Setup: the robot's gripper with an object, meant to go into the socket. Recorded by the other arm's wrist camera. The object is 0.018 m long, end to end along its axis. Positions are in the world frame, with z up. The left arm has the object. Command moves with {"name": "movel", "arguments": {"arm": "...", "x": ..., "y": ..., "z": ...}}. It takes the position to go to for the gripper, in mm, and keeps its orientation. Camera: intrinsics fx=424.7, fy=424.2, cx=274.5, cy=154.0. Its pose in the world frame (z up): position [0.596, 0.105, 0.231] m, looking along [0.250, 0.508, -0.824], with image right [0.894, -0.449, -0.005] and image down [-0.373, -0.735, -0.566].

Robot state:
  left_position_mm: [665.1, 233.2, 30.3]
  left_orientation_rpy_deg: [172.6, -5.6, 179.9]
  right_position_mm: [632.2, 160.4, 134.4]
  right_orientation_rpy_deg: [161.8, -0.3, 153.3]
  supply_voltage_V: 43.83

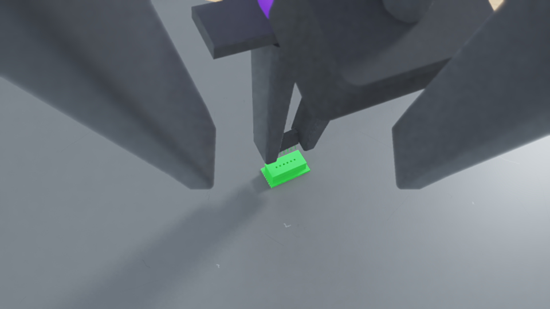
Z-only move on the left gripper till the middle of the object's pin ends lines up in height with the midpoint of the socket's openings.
{"name": "movel", "arguments": {"arm": "left", "x": 665.1, "y": 233.2, "z": 18.8}}
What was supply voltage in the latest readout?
43.83 V
